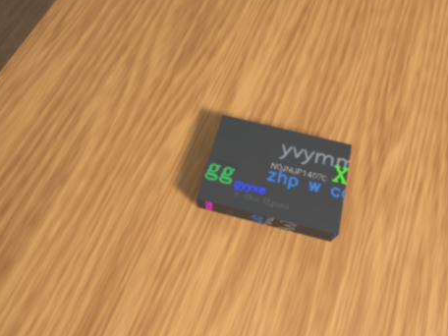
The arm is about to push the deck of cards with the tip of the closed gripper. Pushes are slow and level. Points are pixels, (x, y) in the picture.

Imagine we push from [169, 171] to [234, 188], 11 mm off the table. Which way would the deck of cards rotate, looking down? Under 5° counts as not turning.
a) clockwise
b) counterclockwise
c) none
b
